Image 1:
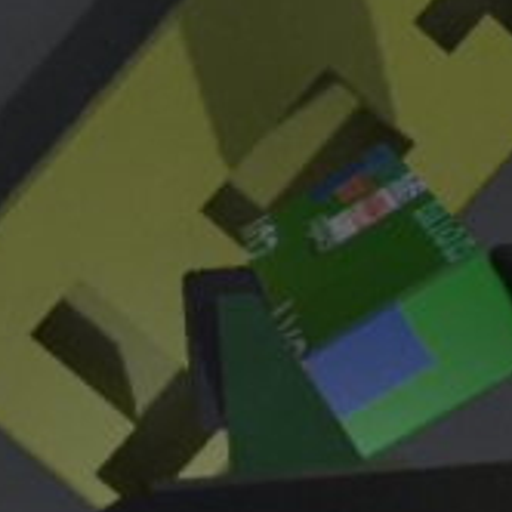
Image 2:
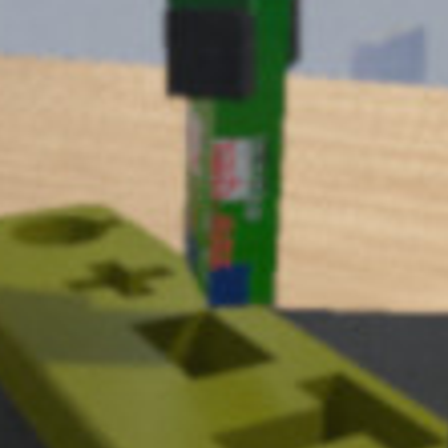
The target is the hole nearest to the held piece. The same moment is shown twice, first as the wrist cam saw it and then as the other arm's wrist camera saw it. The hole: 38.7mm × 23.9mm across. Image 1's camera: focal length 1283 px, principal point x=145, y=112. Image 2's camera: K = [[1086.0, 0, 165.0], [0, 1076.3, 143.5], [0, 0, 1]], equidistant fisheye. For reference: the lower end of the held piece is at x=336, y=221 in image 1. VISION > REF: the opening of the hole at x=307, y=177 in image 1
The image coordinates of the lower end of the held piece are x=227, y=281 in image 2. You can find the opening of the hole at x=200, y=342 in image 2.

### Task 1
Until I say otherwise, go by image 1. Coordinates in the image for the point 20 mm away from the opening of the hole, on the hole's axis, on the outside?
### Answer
x=323, y=191

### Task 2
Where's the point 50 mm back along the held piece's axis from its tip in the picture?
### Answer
x=374, y=299

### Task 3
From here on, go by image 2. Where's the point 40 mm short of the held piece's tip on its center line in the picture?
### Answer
x=232, y=129

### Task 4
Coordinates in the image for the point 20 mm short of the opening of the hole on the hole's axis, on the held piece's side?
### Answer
x=199, y=269

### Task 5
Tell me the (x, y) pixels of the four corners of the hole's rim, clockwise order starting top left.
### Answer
x=127, y=324, x=207, y=308, x=280, y=360, x=192, y=380

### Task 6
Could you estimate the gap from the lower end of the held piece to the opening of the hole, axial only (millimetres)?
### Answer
16.5 mm

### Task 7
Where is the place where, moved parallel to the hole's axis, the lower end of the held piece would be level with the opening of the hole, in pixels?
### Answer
x=227, y=341

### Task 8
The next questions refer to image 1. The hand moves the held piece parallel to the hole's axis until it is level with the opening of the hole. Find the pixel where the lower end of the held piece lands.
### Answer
x=321, y=207

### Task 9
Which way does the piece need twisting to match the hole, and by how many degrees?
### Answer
Counterclockwise, 16°

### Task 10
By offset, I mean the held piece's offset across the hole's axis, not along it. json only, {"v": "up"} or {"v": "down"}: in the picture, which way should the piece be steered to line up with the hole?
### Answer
{"v": "up"}

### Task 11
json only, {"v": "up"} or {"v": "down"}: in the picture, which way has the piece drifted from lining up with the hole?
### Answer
{"v": "down"}

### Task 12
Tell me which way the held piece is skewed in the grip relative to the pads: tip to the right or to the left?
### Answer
right

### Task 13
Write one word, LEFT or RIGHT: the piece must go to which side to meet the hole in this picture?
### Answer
LEFT

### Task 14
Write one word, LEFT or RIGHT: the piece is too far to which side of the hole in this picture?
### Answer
RIGHT

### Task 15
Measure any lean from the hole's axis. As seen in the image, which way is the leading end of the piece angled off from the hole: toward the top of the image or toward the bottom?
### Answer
top

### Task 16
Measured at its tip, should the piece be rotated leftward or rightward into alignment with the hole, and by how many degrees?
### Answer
Leftward, 3°

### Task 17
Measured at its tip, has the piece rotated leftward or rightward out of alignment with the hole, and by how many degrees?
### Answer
Rightward, 3°

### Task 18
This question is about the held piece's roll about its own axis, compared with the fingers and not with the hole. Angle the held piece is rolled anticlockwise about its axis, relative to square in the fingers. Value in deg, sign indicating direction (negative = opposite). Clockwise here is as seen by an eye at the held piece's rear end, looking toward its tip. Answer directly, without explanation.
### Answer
29
